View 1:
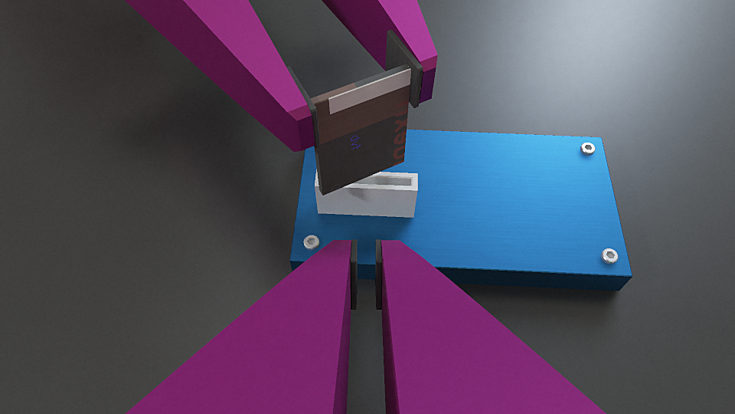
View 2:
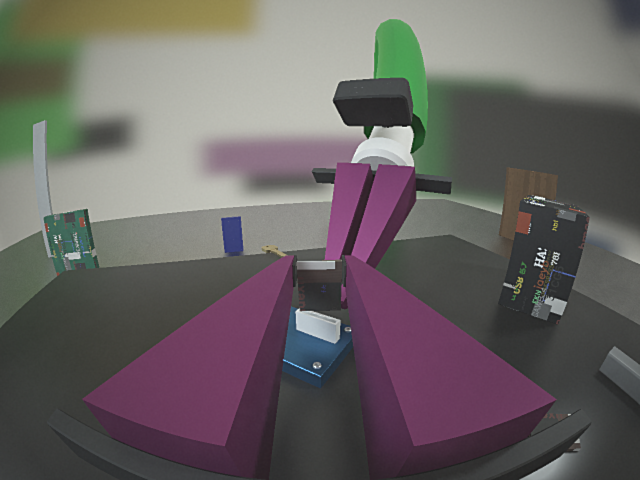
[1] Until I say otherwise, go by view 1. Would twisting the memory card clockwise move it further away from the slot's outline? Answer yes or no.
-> No
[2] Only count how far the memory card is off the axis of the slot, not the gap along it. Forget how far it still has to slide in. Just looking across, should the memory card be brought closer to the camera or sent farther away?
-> farther away
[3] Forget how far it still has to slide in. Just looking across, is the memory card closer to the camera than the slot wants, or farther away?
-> closer
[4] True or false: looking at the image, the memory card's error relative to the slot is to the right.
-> False
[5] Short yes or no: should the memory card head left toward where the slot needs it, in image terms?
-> No
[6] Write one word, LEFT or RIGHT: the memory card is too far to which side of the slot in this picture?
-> LEFT
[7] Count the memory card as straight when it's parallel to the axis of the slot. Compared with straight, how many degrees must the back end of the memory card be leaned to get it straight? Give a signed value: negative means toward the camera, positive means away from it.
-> -3°
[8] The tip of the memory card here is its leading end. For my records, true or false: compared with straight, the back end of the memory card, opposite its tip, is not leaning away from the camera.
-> False
